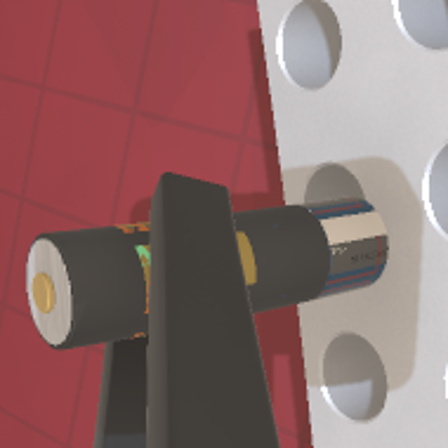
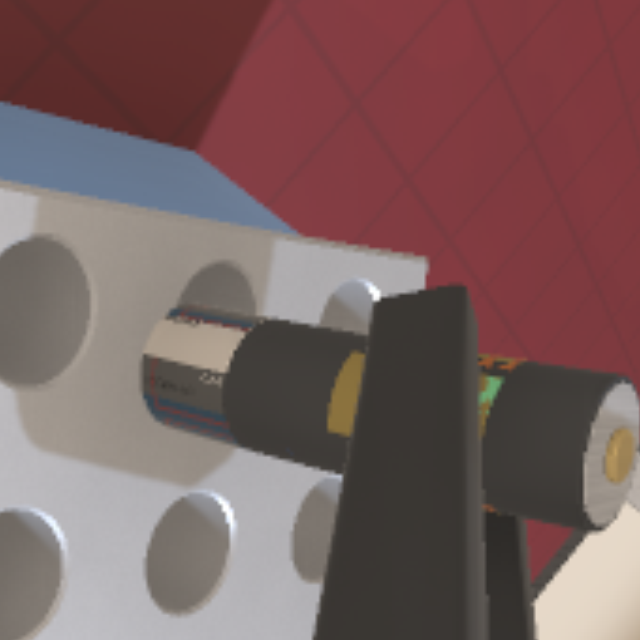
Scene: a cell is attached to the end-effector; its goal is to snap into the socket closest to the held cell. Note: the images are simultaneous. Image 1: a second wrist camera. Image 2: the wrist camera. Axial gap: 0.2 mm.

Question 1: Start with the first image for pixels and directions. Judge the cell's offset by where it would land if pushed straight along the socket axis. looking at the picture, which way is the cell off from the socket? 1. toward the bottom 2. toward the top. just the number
1

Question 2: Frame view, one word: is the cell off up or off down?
down

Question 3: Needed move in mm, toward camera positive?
-5.6 mm
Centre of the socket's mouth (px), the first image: (331, 211)
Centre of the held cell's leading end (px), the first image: (355, 242)
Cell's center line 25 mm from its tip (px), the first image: (255, 260)
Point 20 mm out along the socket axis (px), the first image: (254, 222)
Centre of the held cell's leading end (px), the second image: (184, 365)
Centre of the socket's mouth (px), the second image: (219, 327)
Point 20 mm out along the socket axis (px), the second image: (328, 348)
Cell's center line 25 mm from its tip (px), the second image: (324, 398)
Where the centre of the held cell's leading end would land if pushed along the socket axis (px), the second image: (183, 365)
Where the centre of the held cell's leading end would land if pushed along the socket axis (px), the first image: (356, 242)
